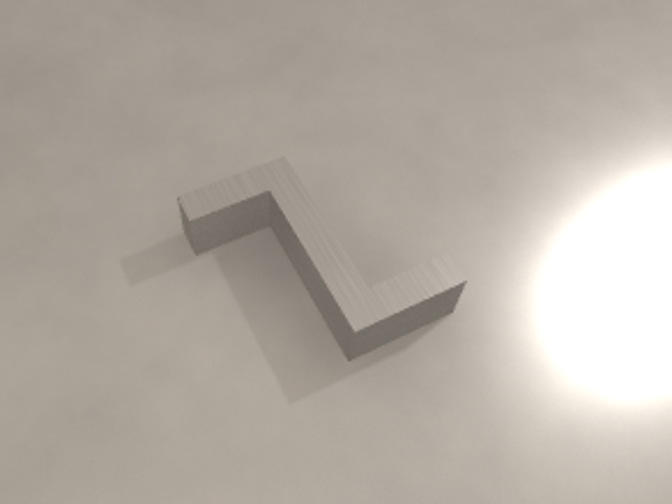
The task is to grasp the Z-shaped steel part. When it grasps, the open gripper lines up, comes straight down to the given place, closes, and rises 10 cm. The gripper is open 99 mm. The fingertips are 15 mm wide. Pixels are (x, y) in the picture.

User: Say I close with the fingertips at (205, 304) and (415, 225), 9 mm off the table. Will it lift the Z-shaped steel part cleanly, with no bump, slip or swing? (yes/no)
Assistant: yes
